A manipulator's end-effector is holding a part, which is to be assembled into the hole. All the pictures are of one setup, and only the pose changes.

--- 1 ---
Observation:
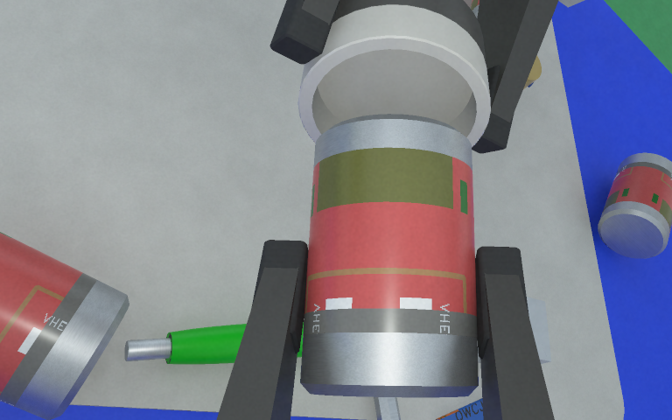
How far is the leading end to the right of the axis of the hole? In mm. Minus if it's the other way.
0
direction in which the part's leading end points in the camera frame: [0.01, -0.94, 0.33]

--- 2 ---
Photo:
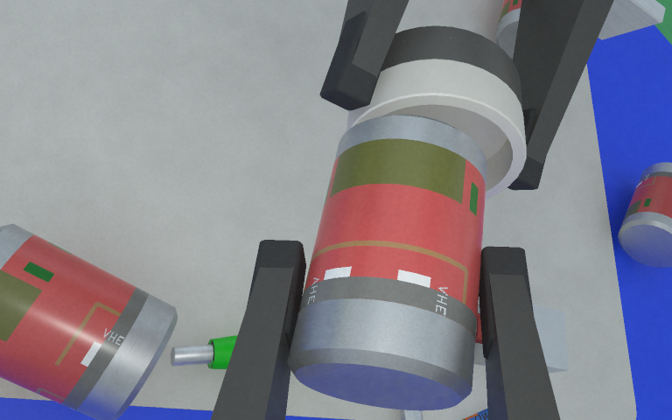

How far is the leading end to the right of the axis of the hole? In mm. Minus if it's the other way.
-5
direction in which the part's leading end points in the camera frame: [0.14, -0.82, 0.55]
